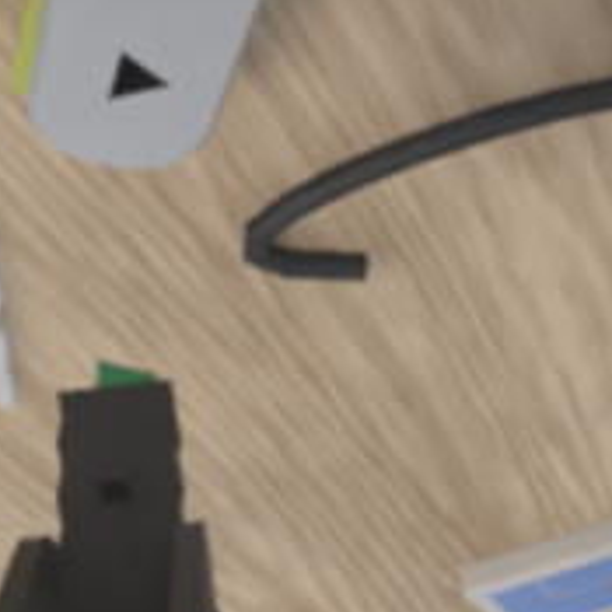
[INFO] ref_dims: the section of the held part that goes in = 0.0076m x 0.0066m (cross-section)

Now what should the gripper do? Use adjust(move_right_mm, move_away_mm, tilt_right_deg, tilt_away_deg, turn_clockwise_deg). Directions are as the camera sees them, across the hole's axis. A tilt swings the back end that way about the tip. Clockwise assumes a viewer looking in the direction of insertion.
adjust(1.0, -5.3, -2, 3, 20)

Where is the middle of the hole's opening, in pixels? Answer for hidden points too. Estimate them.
(133, 79)

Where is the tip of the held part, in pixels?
(119, 376)

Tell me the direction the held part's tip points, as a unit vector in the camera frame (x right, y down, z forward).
[-0.05, -0.81, 0.59]

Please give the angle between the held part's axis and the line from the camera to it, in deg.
51 deg

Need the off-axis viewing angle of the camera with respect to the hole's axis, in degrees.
40 deg

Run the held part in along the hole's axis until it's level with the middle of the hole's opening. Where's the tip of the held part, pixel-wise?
(125, 108)
